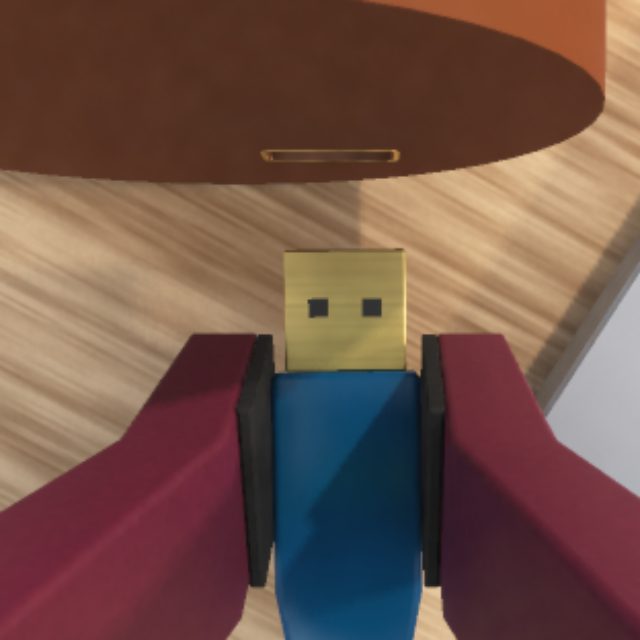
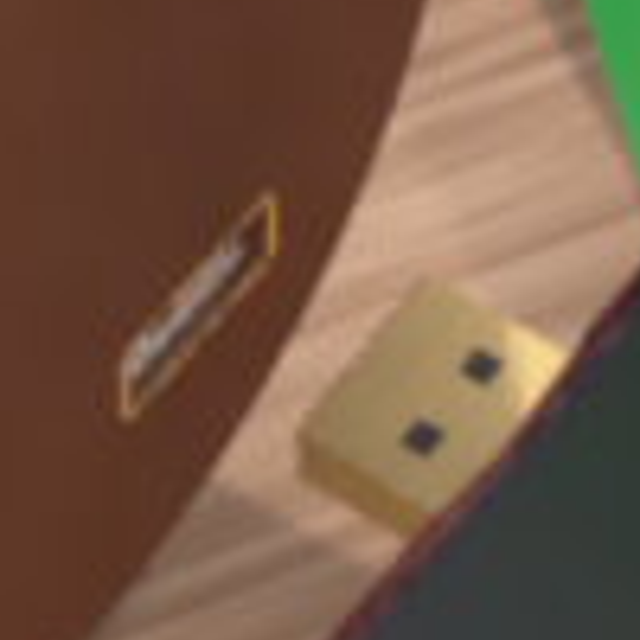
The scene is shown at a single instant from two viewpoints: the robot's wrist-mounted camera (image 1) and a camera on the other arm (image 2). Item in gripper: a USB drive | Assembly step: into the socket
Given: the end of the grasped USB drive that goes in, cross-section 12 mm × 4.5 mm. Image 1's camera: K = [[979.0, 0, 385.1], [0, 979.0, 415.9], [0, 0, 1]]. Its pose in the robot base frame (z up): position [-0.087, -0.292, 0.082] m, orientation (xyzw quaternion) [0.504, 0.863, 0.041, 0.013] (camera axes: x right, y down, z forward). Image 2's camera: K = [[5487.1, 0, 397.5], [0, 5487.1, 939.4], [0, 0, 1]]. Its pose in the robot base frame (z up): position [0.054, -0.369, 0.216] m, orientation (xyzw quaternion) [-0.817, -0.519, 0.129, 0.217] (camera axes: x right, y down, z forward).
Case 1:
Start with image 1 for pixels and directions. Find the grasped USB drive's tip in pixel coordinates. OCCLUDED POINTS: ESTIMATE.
[345, 250]

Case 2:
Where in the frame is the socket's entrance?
[330, 155]

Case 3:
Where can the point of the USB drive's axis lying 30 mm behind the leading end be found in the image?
[349, 546]

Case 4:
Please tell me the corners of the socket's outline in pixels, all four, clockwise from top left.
[264, 150], [394, 150], [393, 160], [269, 160]

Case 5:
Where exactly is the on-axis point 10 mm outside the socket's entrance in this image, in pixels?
[331, 257]

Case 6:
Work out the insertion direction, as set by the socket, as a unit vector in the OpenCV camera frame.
[0.00, -1.00, -0.08]

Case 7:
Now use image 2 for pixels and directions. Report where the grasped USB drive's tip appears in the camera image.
[360, 374]

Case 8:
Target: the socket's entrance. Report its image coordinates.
[198, 305]

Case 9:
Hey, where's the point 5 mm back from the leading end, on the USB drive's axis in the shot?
[440, 420]

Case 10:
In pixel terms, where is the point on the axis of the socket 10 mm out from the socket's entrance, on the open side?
[355, 398]

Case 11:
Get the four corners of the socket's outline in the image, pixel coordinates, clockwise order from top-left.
[267, 197], [268, 255], [128, 414], [125, 358]

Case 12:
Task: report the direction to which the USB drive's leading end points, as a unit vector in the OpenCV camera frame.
[-0.82, -0.50, 0.26]

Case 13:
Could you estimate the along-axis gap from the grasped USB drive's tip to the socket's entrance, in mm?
9 mm

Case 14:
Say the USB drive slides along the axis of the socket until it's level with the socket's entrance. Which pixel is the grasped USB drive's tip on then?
[213, 288]

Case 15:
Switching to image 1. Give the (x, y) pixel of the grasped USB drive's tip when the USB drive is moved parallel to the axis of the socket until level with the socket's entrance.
[344, 155]

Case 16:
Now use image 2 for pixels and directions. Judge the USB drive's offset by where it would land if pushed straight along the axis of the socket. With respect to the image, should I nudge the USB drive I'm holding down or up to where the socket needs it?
down

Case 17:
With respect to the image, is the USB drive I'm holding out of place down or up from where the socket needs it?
up

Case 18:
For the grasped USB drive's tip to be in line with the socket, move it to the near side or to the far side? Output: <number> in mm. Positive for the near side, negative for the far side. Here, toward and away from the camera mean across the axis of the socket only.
+1

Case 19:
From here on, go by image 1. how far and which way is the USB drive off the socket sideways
1 mm right

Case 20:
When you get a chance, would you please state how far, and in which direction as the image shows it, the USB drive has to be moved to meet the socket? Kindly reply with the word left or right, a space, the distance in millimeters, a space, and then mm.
left 1 mm

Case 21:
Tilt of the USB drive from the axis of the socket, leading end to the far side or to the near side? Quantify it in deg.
Near side, 0.4 degrees
